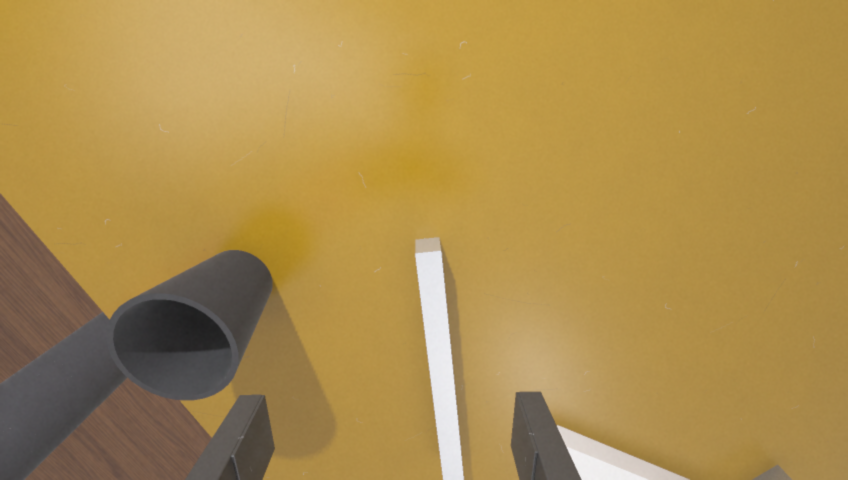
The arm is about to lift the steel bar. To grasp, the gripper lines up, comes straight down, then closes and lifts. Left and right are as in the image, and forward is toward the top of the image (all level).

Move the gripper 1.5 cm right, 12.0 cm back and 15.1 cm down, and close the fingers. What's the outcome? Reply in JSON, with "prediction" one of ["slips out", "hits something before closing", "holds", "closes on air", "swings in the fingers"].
{"prediction": "holds"}

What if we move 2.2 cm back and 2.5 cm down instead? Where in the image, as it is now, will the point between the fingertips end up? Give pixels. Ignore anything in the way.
(397, 415)

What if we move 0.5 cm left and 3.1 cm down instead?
(384, 360)

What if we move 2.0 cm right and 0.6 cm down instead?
(451, 405)

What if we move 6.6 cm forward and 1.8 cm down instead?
(389, 213)

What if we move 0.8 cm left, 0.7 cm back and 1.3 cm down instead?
(372, 407)

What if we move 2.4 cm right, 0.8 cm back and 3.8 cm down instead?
(453, 365)

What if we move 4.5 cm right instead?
(529, 419)

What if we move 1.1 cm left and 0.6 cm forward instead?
(357, 406)
